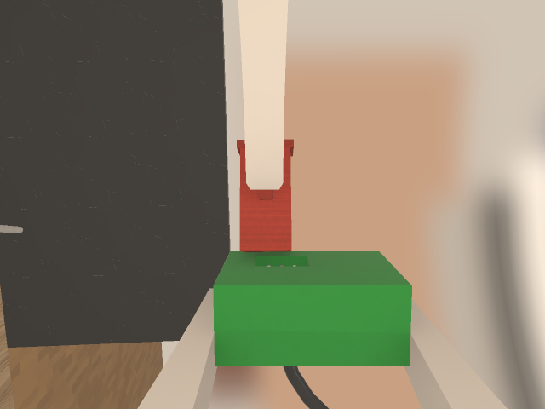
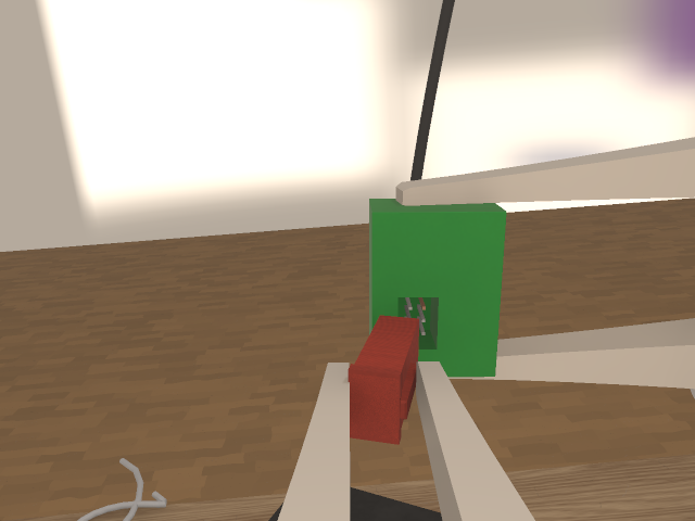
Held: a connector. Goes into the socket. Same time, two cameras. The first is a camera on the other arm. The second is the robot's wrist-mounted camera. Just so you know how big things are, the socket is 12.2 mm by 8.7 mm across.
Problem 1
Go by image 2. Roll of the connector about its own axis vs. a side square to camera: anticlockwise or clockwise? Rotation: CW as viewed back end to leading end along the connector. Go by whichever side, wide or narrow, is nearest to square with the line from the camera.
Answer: Anticlockwise
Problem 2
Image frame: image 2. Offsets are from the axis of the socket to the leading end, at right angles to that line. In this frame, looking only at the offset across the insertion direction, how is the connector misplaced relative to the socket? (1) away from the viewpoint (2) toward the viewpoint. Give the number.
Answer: 1
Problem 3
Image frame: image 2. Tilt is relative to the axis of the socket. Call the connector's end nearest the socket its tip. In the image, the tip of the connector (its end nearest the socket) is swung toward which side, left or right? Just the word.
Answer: right
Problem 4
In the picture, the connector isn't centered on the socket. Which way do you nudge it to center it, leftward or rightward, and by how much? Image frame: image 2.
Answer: Rightward, 4.8 mm
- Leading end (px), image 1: [266, 251]
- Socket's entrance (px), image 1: [281, 260]
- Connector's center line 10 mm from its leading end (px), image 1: [266, 210]
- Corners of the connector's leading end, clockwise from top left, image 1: [239, 251], [291, 251], [291, 251], [242, 252]
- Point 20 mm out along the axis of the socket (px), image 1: [281, 174]
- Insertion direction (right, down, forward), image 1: [0.00, 0.99, 0.11]
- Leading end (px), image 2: [399, 342]
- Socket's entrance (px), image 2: [417, 323]
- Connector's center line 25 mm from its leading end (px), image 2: [375, 403]
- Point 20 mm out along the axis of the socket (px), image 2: [431, 367]
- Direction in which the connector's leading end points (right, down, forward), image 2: [0.24, -0.27, 0.93]
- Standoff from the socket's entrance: 1.2 mm
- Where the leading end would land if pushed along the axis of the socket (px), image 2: [398, 339]
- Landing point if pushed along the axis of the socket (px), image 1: [266, 256]
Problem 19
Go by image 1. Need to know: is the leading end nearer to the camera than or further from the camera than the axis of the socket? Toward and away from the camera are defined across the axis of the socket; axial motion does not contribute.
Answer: Further
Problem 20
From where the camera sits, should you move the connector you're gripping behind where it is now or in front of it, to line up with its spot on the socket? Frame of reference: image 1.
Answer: In front
